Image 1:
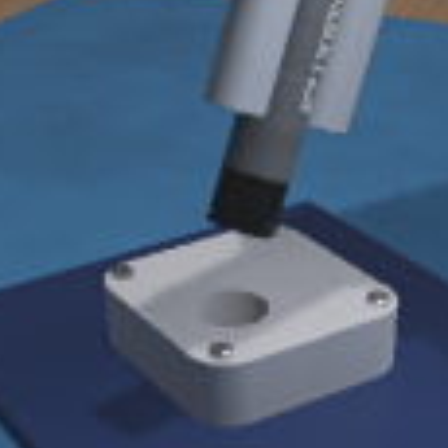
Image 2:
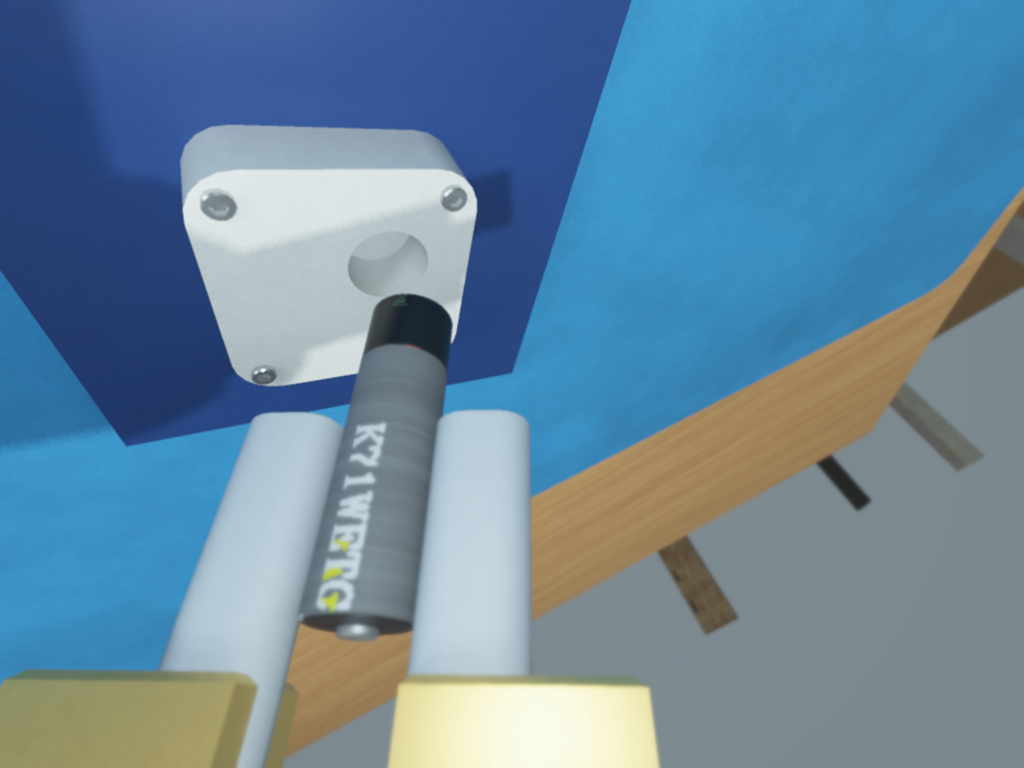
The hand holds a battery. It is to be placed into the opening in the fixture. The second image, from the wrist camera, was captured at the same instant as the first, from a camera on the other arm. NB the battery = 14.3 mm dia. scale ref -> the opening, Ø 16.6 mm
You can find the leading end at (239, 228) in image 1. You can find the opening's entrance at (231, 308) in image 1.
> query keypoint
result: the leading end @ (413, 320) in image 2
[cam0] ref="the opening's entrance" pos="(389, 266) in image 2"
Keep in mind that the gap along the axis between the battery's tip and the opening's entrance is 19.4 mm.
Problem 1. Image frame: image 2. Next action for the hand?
Tilt the battery's tail end 23° right and 3° away from the camera, pivoting on its leading end. Move the battery 2.9 mm away from the camera. Then guide it straight in.
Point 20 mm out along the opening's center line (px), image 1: (229, 222)
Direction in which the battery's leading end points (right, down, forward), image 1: [-0.26, 0.91, 0.31]
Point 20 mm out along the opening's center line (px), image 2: (416, 333)
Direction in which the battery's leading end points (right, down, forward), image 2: [0.01, -0.81, 0.58]
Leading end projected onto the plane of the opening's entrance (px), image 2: (386, 254)
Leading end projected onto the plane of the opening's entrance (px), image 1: (240, 312)
